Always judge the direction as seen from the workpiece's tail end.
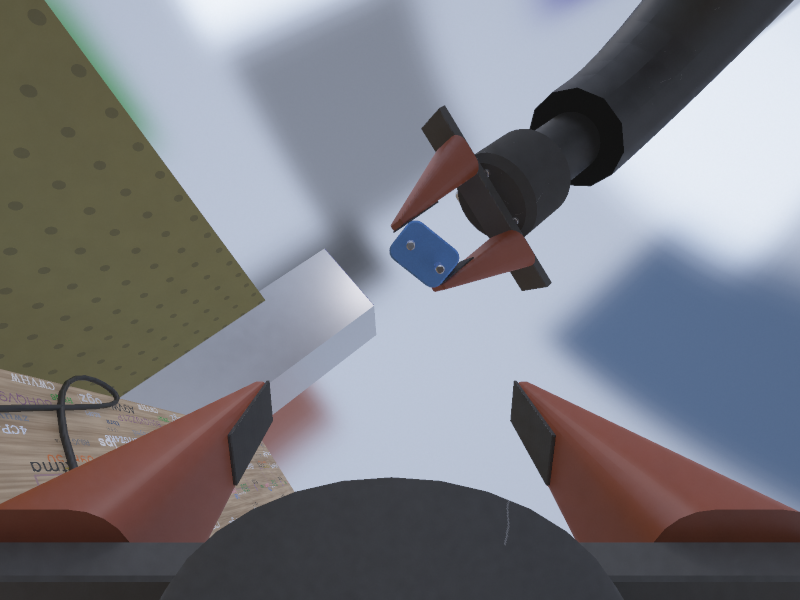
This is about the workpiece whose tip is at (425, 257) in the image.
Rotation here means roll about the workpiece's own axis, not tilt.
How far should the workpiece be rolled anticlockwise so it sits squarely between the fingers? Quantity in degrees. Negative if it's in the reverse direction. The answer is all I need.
18

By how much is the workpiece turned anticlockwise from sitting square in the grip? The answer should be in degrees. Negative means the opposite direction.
-18
